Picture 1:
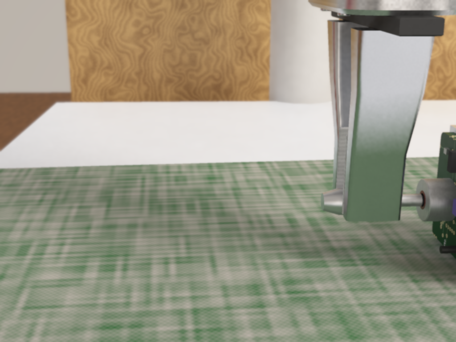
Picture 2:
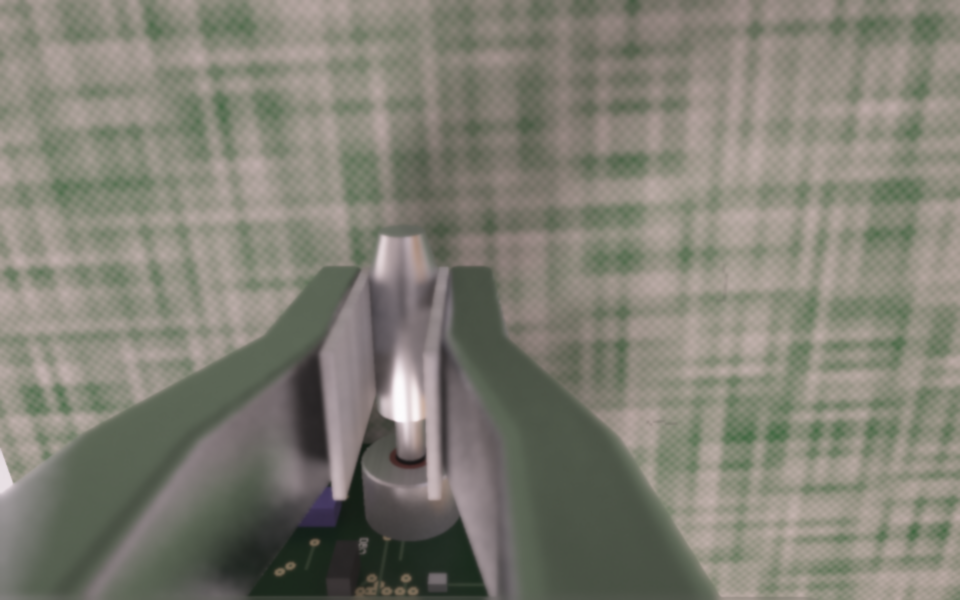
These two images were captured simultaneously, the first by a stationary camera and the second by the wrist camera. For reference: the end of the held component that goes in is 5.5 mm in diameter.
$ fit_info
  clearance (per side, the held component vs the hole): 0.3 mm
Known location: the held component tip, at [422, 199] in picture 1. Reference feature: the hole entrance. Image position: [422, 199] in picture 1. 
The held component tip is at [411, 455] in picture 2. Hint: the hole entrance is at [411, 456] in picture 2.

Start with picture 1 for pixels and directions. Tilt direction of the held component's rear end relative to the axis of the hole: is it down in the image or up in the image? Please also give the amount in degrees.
0 degrees
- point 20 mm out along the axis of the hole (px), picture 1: [377, 200]
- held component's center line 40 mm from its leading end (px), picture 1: [331, 201]
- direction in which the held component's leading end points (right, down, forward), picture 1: [1.00, -0.02, 0.05]
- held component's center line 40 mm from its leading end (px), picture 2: [402, 253]
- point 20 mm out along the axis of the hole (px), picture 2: [407, 361]
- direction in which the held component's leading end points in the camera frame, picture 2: [0.00, 0.93, 0.36]
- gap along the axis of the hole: 0.2 mm
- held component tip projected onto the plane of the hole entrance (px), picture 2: [411, 456]
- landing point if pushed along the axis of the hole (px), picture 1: [422, 199]
